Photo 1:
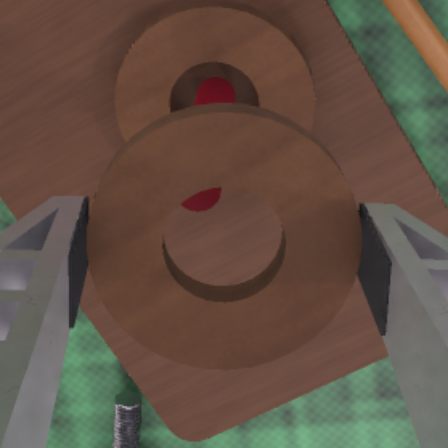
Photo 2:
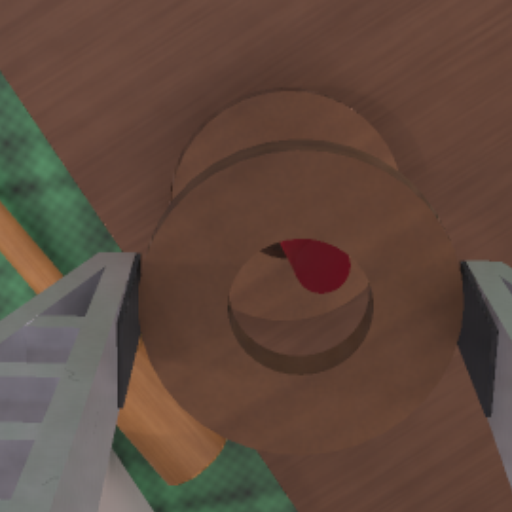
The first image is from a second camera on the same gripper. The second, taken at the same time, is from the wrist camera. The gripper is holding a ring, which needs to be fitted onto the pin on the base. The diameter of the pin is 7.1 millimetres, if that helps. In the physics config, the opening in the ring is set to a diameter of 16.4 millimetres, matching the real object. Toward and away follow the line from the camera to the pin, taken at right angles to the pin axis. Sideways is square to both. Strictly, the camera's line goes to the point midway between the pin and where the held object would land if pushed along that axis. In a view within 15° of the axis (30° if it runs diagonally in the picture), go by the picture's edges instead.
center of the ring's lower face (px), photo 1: (222, 231)
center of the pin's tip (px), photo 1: (197, 189)
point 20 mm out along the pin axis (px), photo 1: (184, 252)
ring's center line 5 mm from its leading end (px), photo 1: (224, 244)
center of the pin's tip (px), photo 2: (322, 266)
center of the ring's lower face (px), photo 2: (299, 290)
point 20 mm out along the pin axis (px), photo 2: (348, 310)
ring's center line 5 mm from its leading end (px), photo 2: (300, 306)
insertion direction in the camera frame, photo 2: [-0.09, -0.17, 0.98]
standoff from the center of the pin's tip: 13 mm
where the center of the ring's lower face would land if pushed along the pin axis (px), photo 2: (286, 264)
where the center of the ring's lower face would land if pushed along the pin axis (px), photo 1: (227, 193)

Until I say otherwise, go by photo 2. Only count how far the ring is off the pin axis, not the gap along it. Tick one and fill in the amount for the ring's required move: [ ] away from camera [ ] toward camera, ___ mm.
Away from camera, 2 mm

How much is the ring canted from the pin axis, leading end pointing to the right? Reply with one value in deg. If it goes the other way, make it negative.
7

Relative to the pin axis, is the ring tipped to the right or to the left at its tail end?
left

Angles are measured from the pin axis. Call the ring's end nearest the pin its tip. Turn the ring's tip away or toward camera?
away

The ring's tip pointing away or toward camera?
toward

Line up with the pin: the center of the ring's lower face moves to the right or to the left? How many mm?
right, 4 mm

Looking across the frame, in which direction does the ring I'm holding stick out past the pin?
To the left.
